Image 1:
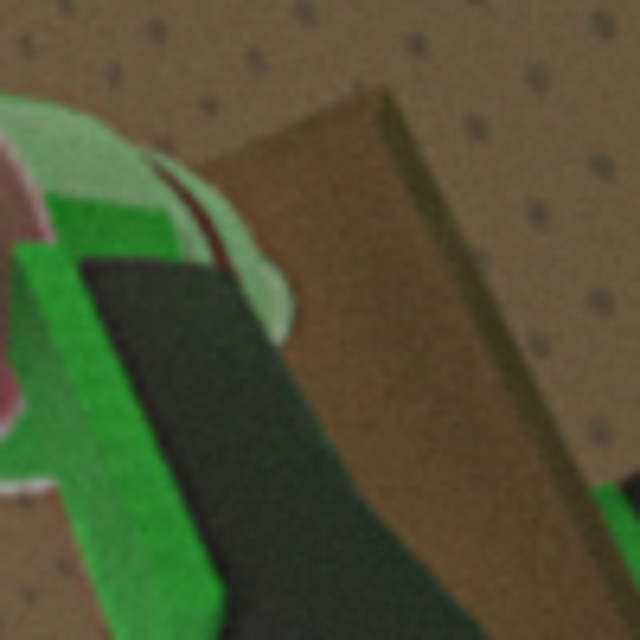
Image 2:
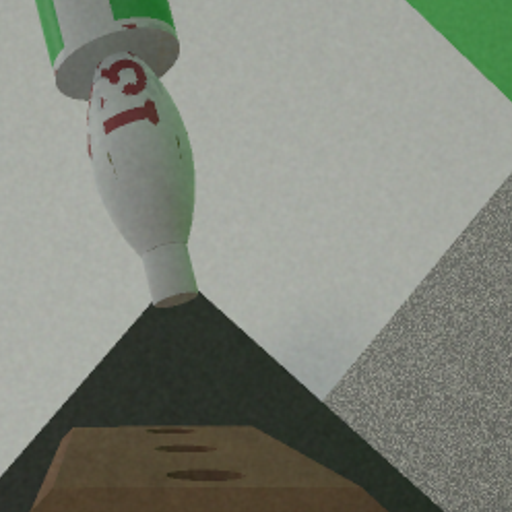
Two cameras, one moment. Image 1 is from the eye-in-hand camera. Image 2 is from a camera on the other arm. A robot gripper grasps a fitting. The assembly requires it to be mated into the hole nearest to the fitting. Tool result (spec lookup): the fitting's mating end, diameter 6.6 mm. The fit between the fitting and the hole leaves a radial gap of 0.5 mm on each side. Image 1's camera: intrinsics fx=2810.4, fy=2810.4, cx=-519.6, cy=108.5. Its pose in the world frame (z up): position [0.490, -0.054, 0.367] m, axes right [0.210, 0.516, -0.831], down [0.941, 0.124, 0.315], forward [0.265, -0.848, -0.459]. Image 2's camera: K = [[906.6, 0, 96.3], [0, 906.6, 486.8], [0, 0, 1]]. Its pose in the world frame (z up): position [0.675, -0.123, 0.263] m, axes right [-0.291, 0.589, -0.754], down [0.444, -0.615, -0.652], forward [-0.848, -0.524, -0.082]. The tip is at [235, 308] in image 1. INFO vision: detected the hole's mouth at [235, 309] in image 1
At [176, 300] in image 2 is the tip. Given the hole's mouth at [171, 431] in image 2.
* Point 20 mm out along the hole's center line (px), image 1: [236, 336]
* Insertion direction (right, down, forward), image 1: [0.26, -0.01, 0.97]
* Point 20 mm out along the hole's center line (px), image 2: [172, 287]
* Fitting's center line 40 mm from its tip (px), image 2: [108, 31]
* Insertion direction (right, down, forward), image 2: [0.00, 0.99, 0.16]
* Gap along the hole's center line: 18 mm
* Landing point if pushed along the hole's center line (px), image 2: [175, 430]
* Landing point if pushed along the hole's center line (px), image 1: [235, 286]
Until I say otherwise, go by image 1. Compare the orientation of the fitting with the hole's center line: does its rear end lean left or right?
Left
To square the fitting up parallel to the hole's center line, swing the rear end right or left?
Right
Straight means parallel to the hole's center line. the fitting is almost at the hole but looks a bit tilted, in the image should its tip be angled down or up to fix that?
its tip should be angled up.
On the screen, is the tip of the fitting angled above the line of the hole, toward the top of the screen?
No
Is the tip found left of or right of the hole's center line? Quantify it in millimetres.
0 mm
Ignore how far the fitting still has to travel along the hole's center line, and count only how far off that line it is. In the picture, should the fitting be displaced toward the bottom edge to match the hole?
Yes
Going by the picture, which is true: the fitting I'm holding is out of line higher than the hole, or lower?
higher
